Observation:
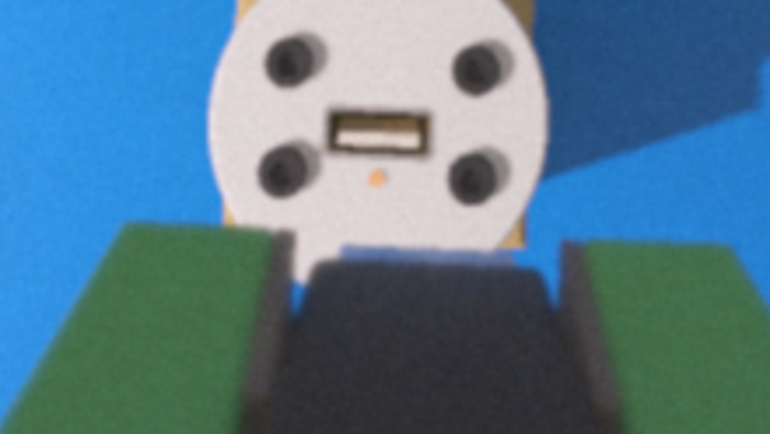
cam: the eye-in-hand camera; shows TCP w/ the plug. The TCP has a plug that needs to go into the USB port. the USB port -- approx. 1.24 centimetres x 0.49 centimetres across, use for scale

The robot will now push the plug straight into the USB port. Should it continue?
Not yet. Move the plug 4.2 mm left and 3.5 mm down in the image. Then slide it straight in.
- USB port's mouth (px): (378, 132)
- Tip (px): (425, 281)
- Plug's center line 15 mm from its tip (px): (425, 348)
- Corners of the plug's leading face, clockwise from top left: (339, 242), (513, 249), (511, 320), (335, 313)
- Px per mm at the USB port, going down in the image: 8.7

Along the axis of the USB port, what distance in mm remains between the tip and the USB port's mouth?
Can't tell exactly from nearly end-on: about 66 to 86 mm. A side view would help.
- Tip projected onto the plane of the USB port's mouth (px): (412, 102)
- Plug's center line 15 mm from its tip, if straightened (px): (429, 352)
